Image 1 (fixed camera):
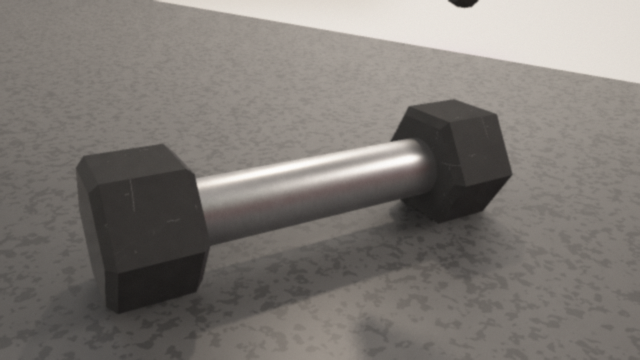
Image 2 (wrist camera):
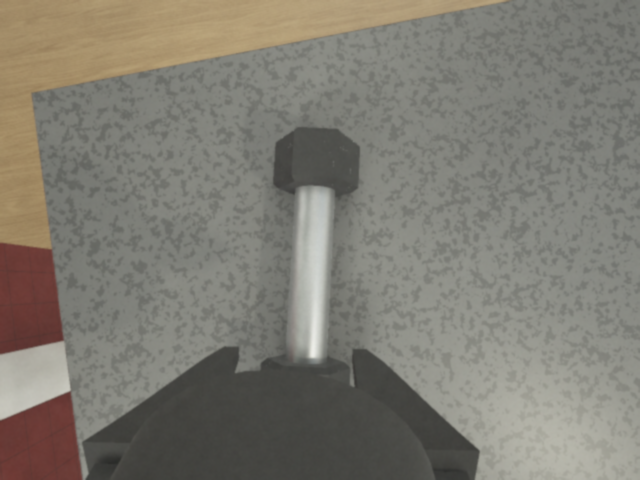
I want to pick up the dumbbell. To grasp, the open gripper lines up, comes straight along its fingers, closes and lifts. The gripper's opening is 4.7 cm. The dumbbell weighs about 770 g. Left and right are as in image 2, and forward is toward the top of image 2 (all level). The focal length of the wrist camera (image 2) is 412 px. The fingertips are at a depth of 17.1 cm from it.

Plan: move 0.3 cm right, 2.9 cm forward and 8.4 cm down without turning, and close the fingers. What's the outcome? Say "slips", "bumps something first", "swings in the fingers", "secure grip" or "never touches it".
secure grip

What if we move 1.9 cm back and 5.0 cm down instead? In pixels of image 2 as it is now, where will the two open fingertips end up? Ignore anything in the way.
(256, 373) and (344, 375)

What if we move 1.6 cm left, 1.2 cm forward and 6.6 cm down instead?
(234, 312) and (316, 313)

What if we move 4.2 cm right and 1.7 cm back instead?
(340, 395) and (455, 397)

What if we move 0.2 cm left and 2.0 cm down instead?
(243, 344) and (344, 346)

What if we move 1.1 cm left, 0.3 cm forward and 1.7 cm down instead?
(221, 339) and (324, 341)

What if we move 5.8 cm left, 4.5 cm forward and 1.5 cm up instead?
(85, 240) and (205, 242)

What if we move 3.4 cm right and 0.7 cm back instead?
(322, 370) and (435, 372)
